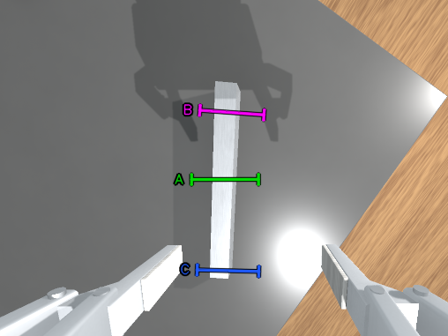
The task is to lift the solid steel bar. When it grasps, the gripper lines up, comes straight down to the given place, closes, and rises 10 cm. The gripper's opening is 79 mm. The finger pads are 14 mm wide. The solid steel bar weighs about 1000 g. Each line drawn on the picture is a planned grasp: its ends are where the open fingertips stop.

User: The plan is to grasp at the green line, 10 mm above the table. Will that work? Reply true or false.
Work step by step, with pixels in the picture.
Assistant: Open fingertips: [191, 179] and [258, 179]
Way in: clear.
The fingers overlap it by 18 mm from their tips.
Width at the pads: 23 mm
Once gripped, the pads press on it about 5° from head-on.
Weight: about 1000 g
Center of mass: [224, 186], 8 mm horizontally from the middle of where it's gripped
The pads can hold that.
Answer: true
